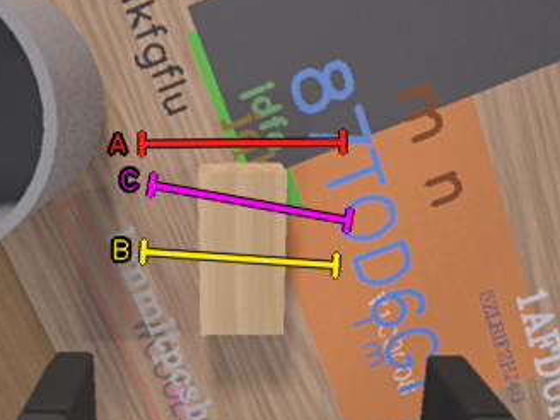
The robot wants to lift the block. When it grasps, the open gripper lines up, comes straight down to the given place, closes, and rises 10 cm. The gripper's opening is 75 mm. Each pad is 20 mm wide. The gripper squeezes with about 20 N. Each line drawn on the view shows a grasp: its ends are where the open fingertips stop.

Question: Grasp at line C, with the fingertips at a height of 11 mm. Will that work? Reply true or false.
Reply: true
